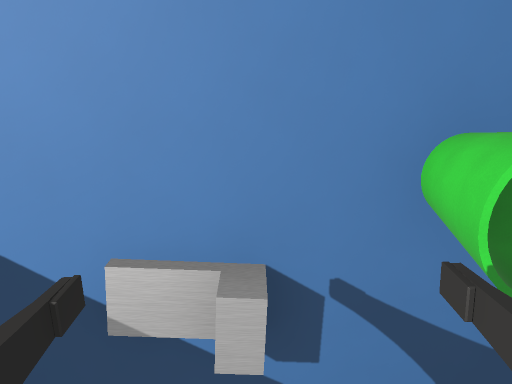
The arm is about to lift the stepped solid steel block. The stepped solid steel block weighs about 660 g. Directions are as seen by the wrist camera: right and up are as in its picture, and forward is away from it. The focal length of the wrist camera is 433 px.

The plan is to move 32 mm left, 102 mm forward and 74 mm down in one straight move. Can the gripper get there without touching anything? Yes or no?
Yes
